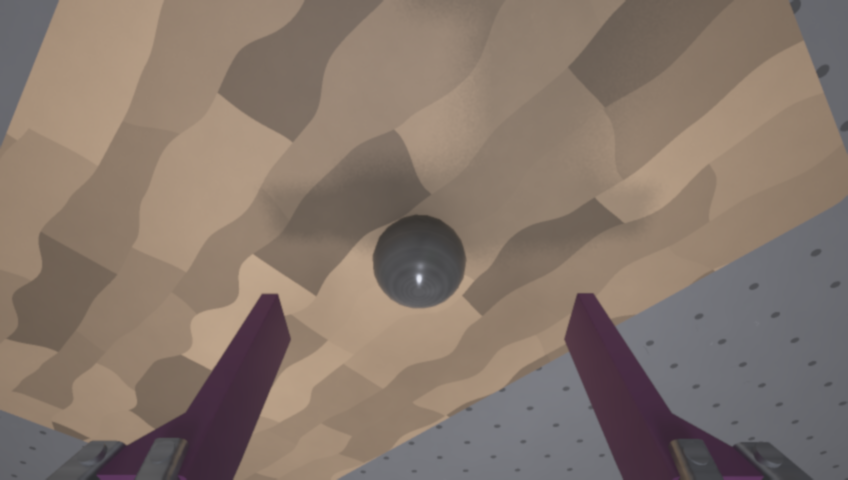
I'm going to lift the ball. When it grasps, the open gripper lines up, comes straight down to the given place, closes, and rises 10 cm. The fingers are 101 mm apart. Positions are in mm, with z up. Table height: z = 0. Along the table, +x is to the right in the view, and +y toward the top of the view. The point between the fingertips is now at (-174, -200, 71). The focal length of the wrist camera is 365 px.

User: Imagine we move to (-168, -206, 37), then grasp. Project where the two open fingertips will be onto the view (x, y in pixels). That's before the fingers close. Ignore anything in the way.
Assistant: (324, 274) and (553, 273)

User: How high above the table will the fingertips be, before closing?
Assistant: 37 mm

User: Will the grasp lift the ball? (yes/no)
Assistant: no

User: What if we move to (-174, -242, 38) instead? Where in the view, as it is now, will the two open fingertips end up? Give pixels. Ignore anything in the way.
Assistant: (324, 333) and (529, 333)

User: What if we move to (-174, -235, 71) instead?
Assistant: (302, 381) and (551, 381)

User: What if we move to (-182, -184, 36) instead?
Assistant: (282, 229) and (528, 228)

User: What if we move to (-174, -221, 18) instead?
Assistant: (327, 273) and (526, 272)

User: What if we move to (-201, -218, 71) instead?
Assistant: (222, 353) and (486, 353)

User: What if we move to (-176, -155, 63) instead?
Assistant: (256, 194) and (586, 192)

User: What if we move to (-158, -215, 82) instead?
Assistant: (327, 370) and (615, 371)
